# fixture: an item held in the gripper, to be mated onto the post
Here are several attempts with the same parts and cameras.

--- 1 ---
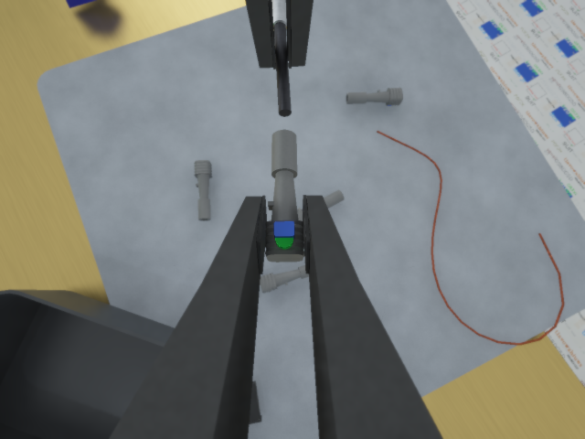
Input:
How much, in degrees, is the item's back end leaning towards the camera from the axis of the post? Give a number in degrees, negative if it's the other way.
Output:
4
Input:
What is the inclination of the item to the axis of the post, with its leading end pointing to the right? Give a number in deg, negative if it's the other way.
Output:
2
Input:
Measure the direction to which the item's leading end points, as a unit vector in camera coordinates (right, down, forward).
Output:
[-0.01, -0.94, 0.34]
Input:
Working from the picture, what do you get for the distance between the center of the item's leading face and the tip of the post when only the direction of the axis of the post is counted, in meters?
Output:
0.0104 m

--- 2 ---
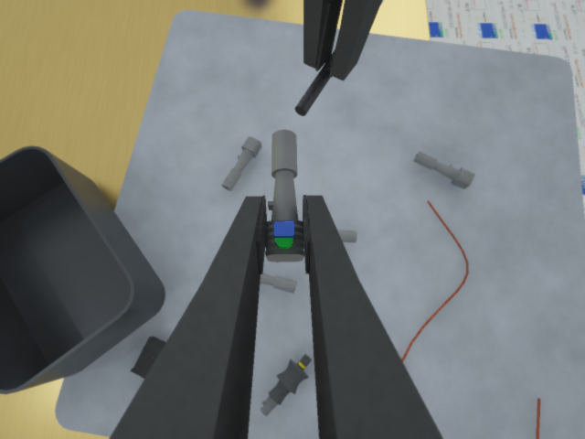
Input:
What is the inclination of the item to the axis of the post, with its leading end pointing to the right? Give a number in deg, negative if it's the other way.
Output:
-28
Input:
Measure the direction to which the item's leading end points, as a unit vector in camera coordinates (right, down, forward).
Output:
[-0.01, -0.94, 0.34]
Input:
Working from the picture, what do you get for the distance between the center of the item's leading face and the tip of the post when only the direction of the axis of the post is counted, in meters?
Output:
0.0133 m

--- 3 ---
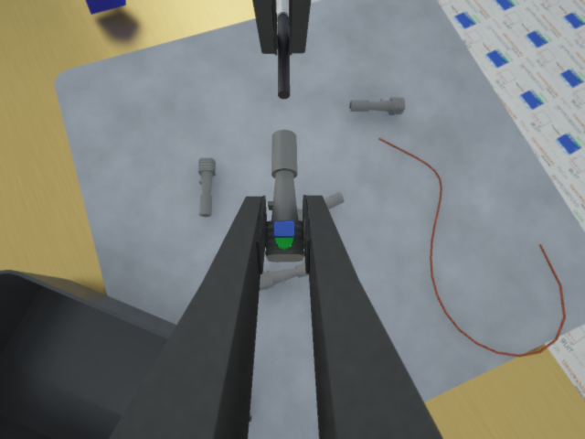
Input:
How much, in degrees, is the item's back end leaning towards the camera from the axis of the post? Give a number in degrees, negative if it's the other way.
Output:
0
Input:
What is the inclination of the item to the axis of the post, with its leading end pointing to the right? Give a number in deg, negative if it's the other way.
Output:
0
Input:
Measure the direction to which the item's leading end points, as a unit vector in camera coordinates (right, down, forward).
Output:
[-0.01, -0.94, 0.34]
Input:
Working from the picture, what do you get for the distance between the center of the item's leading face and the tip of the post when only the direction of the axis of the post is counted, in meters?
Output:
0.0224 m

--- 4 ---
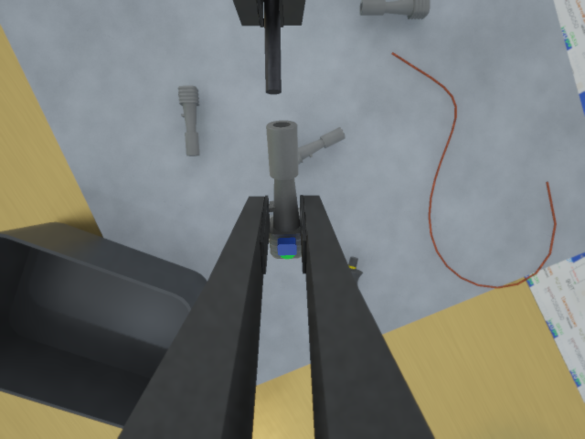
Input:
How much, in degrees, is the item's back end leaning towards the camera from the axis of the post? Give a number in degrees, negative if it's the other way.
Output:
-30
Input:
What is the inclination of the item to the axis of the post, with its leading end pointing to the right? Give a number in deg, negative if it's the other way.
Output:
-2
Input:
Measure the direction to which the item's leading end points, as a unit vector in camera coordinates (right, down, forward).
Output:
[-0.03, -0.84, -0.54]
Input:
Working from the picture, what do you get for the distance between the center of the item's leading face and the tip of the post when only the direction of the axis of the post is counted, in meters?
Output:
0.0127 m

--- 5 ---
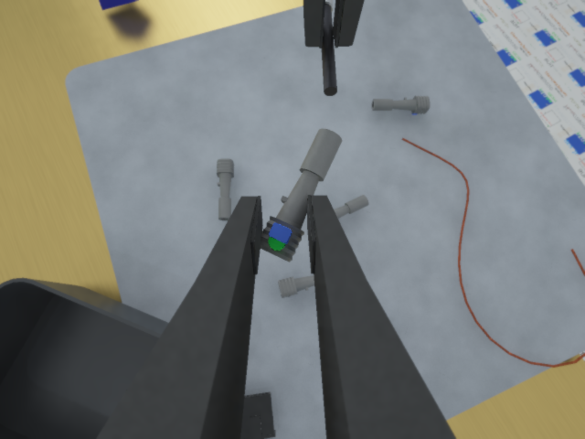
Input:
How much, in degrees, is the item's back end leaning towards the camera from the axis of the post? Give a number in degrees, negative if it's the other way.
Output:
-8
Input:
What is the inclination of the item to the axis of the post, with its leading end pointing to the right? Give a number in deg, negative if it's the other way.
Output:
28
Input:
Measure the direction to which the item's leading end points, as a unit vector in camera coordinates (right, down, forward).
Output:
[0.43, -0.90, 0.12]
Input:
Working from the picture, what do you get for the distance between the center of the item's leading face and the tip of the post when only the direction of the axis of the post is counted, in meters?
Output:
0.0187 m

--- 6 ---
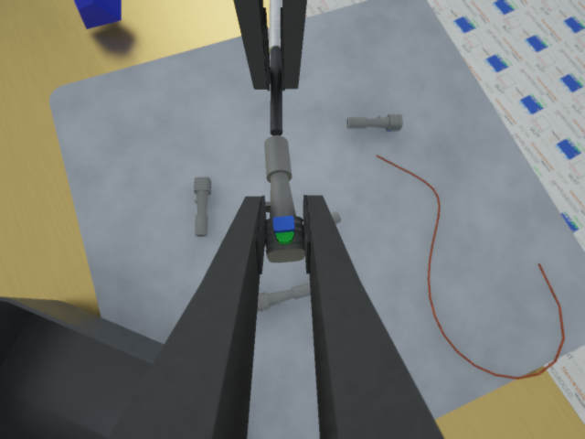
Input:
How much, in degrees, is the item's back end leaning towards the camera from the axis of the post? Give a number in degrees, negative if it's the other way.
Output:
8
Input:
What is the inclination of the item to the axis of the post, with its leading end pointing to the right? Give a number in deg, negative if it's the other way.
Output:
-4
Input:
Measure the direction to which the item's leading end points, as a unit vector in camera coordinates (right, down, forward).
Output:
[-0.09, -0.88, 0.46]
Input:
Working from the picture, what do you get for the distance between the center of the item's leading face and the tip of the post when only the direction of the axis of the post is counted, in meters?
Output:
0.0046 m

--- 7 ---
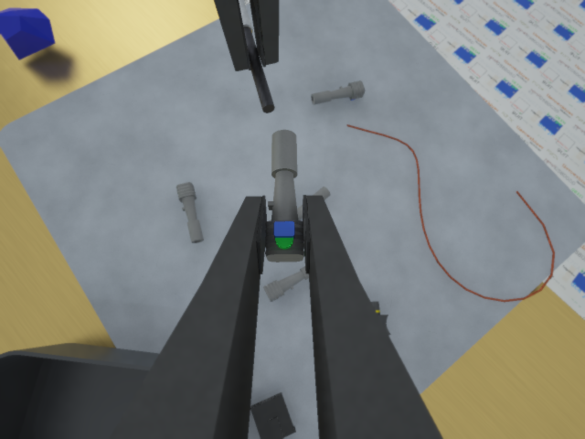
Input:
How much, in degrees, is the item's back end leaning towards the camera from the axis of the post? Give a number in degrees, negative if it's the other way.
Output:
3
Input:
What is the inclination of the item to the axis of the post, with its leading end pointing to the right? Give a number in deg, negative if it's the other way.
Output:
14
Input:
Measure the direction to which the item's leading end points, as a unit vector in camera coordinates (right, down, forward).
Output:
[-0.01, -0.94, 0.34]
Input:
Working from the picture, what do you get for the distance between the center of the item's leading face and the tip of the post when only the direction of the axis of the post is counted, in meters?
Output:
0.0157 m

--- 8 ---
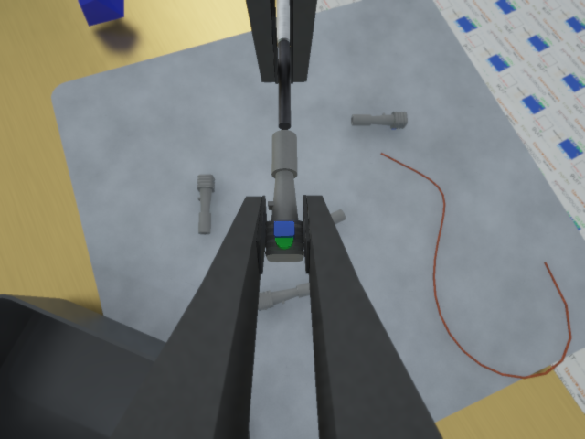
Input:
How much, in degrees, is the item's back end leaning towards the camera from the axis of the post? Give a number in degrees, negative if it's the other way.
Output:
0
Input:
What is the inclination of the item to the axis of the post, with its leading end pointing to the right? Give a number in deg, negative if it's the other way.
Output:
0
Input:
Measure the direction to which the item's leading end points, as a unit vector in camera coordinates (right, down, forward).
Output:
[-0.01, -0.94, 0.34]
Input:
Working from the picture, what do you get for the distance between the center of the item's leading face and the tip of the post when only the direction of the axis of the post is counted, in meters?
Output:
0.0054 m
